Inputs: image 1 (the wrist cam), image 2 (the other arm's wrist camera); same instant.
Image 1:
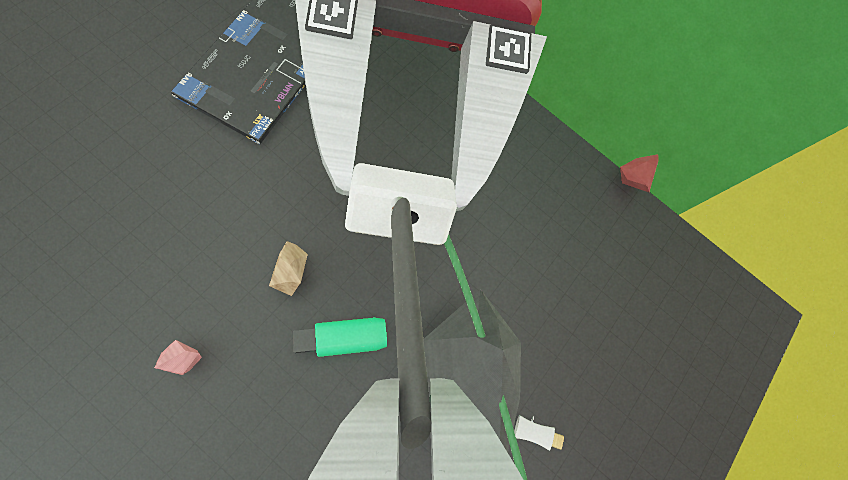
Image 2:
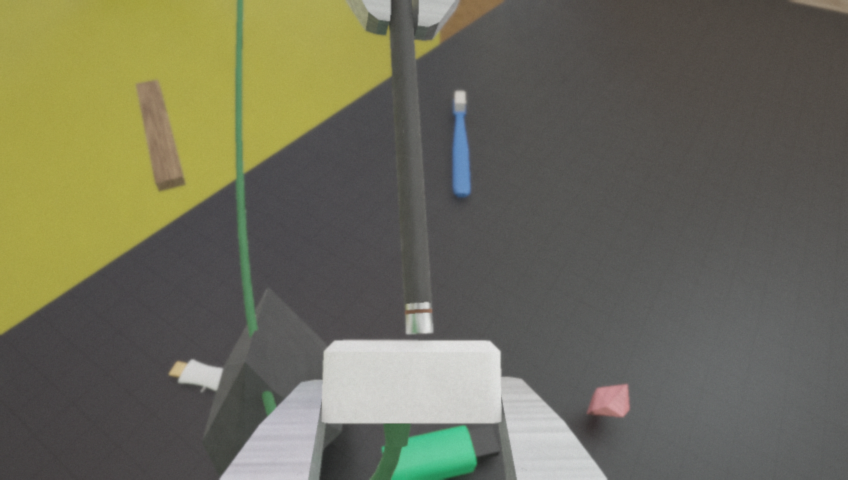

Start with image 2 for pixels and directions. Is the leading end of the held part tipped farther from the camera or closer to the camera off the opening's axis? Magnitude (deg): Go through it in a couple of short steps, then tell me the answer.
Leading end at [419, 333]
50 mm back along its center line: [406, 115]
If it were straight, that would be at [420, 114]
The difference has a component of 0.7 px farther from the camera
At about 1.94 px/mm, that's 0.7 / 1.94 = 0.4 mm
Its rear end leans asin(0.4 / 50) = 0° that way
Answer: 0°
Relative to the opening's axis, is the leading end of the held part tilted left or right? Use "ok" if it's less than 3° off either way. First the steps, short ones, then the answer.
Leading end at [419, 333]
50 mm back along its center line: [406, 115]
If it were straight, that would be at [420, 114]
The difference has a component of 13.9 px left
At about 4.29 px/mm, that's 13.9 / 4.29 = 3.2 mm
Its rear end leans asin(3.2 / 50) = 4° that way, so its leading end points right
Answer: Right
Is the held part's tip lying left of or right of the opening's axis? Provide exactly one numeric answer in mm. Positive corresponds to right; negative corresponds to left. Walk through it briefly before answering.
Leading end at [419, 333], opening at [398, 341]
Gap along the axis ≈ 1.7 mm
Pushed straight in, it lands at [419, 341]
Its miss has a component of 21.6 px right
Scale that way ≈ 4.59 px/mm
Offset = 21.6 / 4.59 = 4.7 mm
Answer: +4.7
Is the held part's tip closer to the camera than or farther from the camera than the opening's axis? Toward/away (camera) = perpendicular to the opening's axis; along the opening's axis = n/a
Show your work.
Image 2: leading end at [419, 333], opening at [398, 341]
Image 1: leading end at [399, 203], opening at [410, 217]
Let g be the gap along the axis, d the offset away from image 2's camera, and s the offset to the right in image 2
s ≈ 4.7 mm
In image 2 it looks 1.6 mm out along the axis: 1.0 g + 0.01 d = 1.6
In image 1 it looks -4.9 mm out along the axis: 0.6 g + 0.79 d - 0.14 s = -4.9
Solving: g = 1.7 mm, d = -6.6 mm
Answer: Closer
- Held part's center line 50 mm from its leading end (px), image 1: [408, 318]
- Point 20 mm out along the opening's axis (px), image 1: [409, 255]
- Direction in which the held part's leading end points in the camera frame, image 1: [-0.08, -0.65, 0.76]
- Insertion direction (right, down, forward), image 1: [-0.02, -0.64, 0.77]
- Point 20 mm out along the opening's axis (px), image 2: [399, 253]
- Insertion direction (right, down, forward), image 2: [0.00, 0.98, -0.20]
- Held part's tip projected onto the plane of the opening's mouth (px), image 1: [399, 200]
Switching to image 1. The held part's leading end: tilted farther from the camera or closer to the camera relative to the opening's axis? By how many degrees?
Closer, 1°
